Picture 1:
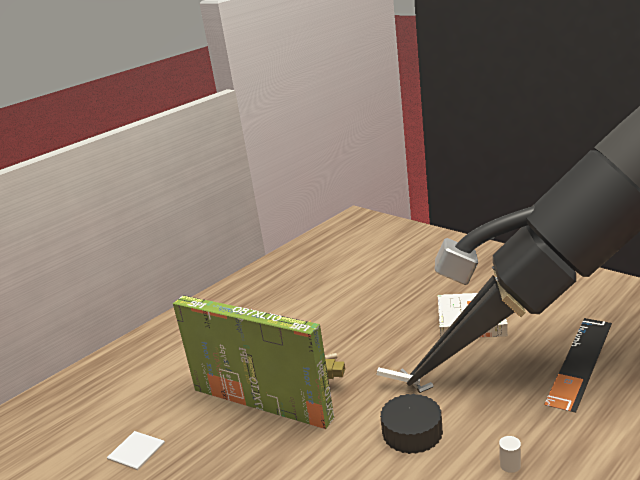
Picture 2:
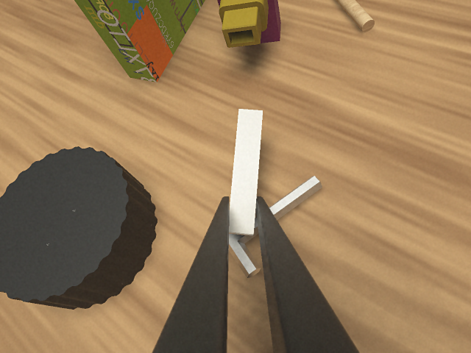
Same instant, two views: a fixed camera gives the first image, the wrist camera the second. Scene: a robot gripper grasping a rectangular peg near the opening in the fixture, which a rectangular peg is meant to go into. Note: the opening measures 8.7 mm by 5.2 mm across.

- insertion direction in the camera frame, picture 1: [-0.97, 0.01, 0.26]
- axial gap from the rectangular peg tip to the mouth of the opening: 30.0 mm
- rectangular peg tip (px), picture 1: (377, 371)
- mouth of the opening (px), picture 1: (343, 369)
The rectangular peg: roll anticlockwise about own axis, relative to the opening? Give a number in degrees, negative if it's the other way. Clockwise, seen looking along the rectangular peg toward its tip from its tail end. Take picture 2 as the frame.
-14
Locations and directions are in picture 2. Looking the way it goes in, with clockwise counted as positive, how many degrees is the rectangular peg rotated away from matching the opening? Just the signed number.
+14
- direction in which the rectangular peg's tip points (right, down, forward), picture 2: [0.09, -0.97, 0.24]
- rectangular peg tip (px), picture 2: (250, 112)
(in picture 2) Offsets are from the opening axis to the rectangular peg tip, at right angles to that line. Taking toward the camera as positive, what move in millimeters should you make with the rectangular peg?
2.7 mm
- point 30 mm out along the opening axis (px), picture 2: (233, 105)
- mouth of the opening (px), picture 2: (241, 37)
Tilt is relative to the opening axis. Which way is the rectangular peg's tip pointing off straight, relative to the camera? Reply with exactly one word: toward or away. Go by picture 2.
toward
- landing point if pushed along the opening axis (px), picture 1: (345, 369)
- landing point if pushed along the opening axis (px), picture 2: (256, 44)
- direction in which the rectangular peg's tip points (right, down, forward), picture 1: [-0.96, -0.19, 0.21]
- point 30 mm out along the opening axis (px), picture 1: (376, 370)
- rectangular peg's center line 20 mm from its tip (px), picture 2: (245, 171)
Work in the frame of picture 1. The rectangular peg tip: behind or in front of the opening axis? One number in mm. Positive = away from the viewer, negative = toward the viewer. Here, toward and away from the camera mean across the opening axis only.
6.4
